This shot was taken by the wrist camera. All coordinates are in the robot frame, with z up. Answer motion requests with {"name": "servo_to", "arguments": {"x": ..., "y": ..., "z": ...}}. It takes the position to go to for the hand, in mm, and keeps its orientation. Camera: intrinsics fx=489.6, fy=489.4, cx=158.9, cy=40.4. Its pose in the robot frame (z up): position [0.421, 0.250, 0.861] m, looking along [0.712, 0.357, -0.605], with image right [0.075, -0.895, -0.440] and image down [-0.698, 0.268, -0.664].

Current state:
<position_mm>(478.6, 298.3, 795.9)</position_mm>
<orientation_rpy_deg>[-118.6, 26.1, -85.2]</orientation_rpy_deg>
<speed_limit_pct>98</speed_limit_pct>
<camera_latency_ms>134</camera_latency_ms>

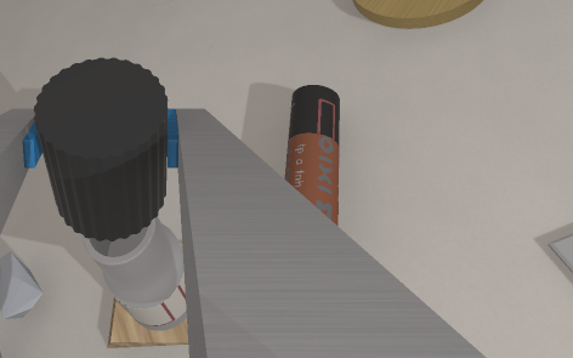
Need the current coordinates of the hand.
(478.6, 298.3, 795.9)
